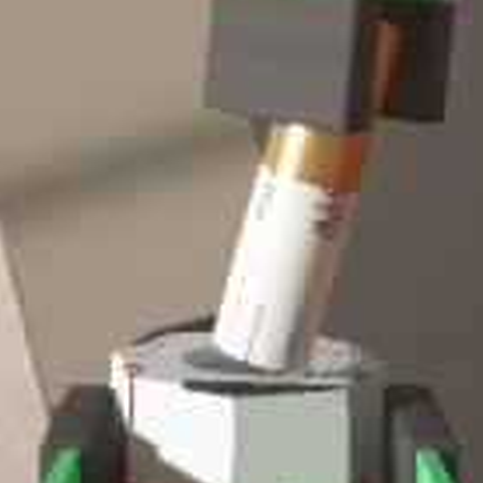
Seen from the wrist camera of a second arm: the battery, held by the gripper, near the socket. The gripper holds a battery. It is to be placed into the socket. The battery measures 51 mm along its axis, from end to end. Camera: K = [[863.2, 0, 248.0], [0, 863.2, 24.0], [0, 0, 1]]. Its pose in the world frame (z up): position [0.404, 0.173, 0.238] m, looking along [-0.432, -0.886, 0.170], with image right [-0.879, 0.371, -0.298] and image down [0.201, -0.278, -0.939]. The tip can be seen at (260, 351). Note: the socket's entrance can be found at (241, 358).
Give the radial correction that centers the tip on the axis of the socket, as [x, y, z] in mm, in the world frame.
[-1.4, -9.7, 1.1]
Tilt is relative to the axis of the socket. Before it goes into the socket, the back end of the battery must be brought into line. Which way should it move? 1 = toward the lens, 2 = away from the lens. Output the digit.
2
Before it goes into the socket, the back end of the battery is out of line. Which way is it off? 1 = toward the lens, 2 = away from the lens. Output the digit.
1
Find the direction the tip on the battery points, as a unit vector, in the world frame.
[0.45, -0.33, -0.83]
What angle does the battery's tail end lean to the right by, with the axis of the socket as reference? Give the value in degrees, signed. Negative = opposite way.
+15
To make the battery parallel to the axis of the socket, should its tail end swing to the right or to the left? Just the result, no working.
left
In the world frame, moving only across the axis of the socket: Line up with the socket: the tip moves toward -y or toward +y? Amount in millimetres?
9.7 mm -y
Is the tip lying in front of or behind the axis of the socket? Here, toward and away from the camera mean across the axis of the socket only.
in front
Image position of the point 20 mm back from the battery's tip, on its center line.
(298, 216)
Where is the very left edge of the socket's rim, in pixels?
(192, 357)
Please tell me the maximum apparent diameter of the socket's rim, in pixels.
99
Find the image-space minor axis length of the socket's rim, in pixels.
24
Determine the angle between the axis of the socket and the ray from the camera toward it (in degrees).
77
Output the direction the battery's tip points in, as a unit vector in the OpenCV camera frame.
[-0.27, 0.96, -0.04]
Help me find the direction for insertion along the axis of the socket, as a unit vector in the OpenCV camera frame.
[-0.01, 0.99, -0.15]
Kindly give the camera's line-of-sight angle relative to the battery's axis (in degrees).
73
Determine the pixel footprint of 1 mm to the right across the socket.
6.5
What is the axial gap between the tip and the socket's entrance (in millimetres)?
3.1
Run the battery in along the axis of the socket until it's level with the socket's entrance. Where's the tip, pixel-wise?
(260, 374)
